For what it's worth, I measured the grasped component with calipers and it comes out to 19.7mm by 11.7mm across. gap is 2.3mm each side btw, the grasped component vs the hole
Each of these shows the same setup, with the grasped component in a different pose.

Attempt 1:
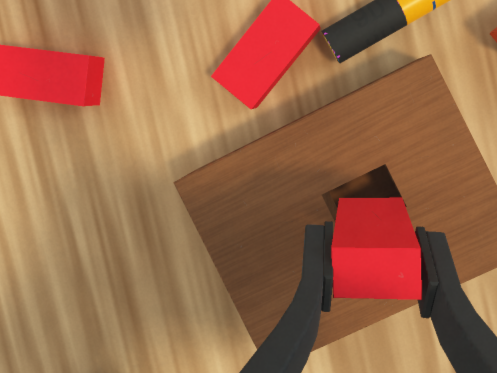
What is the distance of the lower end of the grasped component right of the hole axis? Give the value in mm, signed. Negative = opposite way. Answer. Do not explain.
1

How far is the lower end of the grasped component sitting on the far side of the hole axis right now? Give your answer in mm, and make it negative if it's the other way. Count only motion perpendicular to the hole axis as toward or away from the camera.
2

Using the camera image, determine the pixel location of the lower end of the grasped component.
(371, 215)

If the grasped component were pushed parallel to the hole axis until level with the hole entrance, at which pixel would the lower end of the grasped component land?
(368, 206)

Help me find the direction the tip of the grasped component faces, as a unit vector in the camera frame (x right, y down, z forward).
[0.11, -0.06, 0.99]

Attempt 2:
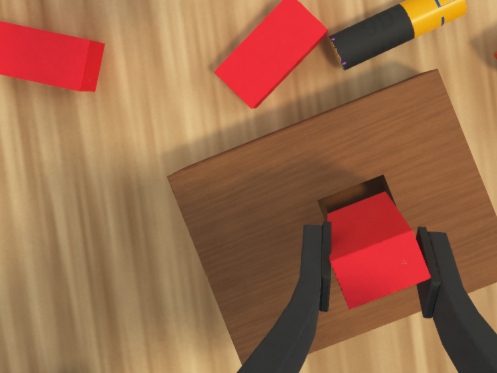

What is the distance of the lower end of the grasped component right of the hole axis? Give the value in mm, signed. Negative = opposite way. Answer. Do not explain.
0

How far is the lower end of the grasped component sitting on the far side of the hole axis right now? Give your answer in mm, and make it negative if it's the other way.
1

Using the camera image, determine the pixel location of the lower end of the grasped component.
(363, 219)

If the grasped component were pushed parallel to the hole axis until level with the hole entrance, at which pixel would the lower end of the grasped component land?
(360, 211)

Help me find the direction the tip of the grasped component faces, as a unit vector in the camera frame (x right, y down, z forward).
[0.03, -0.01, 1.00]

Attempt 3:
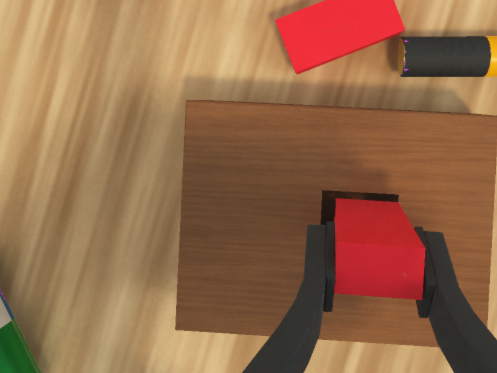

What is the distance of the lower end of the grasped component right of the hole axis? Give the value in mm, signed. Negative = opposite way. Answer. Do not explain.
2

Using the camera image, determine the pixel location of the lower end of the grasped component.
(365, 218)

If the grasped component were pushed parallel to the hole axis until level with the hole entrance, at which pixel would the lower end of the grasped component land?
(365, 217)

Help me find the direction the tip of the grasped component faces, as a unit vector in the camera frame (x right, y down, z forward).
[0.06, -0.03, 1.00]
